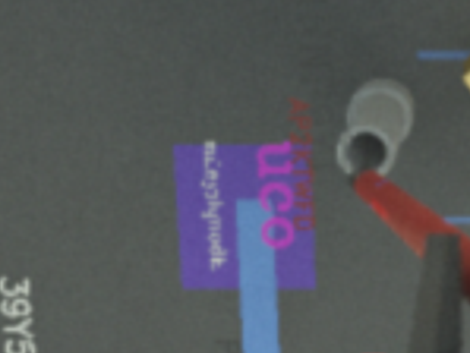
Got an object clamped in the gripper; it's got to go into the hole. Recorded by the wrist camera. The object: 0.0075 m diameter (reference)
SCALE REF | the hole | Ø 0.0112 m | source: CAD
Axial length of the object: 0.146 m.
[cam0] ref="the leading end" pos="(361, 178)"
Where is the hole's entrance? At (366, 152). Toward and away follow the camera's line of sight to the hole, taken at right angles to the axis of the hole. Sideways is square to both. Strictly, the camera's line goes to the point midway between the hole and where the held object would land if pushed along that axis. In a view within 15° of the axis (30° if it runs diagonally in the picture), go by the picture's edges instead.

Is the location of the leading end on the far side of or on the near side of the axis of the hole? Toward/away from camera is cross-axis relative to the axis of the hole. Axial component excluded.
Far side

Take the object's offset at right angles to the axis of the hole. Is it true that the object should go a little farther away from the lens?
No

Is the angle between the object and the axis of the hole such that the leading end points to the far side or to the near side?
Far side

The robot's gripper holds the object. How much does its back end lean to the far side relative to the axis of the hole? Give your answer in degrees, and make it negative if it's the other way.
-18

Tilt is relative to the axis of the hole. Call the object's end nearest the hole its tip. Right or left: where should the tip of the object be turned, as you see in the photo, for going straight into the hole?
right

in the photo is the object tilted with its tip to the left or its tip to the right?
left

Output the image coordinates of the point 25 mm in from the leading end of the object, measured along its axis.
(376, 190)

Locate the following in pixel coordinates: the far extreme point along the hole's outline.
(359, 171)

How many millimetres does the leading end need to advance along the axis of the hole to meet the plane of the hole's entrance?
3.5 mm

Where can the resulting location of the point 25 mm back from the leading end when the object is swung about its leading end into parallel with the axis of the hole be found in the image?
(348, 216)

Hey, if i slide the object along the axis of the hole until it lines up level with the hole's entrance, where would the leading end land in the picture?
(363, 174)

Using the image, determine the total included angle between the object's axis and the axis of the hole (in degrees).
21
